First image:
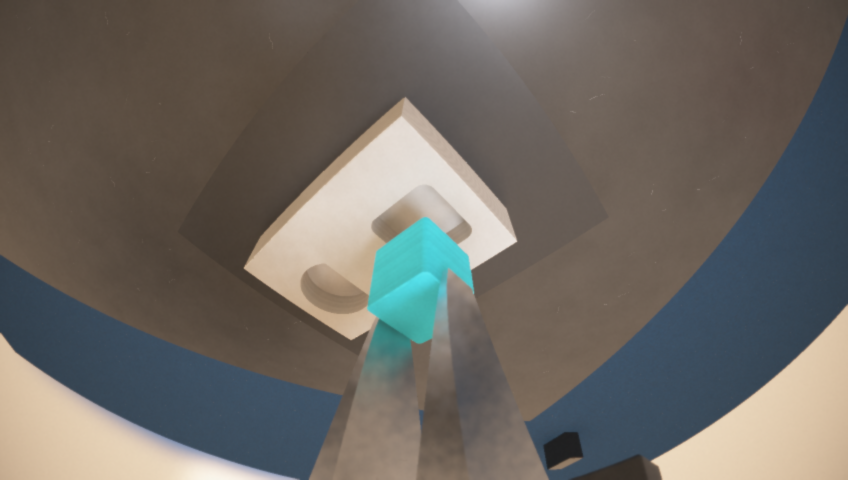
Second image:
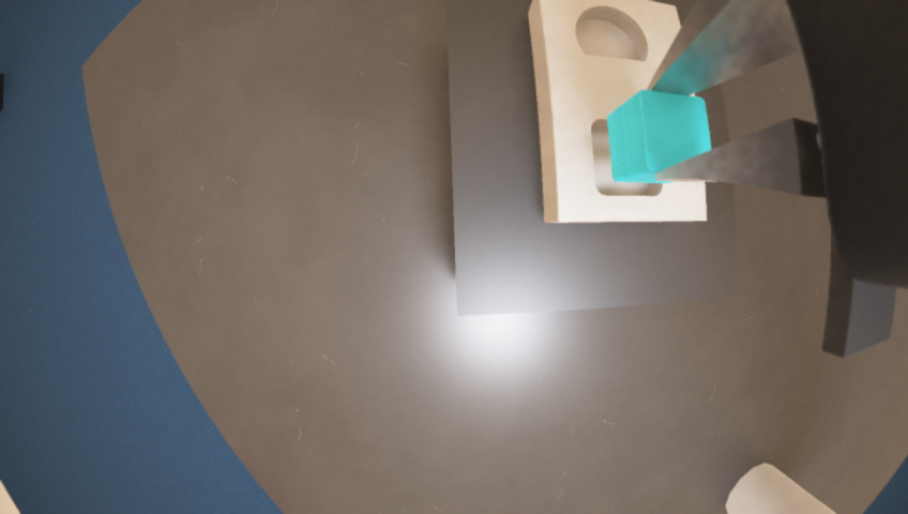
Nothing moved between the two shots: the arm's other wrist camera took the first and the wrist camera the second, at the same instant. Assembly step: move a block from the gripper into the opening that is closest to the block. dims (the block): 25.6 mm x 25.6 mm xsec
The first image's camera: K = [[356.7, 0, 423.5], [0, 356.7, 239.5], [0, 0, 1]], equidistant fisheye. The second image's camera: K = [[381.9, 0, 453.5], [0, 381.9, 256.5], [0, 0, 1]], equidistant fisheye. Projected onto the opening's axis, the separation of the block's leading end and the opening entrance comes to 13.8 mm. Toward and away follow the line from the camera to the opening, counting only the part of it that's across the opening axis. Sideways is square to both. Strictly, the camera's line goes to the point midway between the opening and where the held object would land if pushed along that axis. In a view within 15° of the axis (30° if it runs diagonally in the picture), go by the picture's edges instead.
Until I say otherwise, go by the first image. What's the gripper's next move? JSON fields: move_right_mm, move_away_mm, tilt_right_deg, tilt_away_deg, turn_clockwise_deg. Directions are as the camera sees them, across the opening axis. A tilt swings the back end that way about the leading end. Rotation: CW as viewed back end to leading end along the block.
{"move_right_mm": -0.4, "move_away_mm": -1.7, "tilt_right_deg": 0, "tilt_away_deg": 0, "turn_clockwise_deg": 0}
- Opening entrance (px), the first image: (421, 229)
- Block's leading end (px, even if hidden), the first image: (422, 254)
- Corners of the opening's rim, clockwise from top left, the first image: (365, 226), (425, 179), (476, 231), (418, 270)
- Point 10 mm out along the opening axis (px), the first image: (421, 244)
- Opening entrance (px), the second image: (628, 157)
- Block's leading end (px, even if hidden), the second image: (640, 148)
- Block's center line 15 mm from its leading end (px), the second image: (659, 140)
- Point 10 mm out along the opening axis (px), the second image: (639, 152)
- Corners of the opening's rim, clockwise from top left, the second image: (589, 118), (657, 123), (663, 196), (595, 195)
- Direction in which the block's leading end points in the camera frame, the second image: [0.01, -0.06, 1.00]
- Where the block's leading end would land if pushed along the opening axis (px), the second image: (624, 155)
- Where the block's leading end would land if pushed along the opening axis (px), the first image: (422, 232)
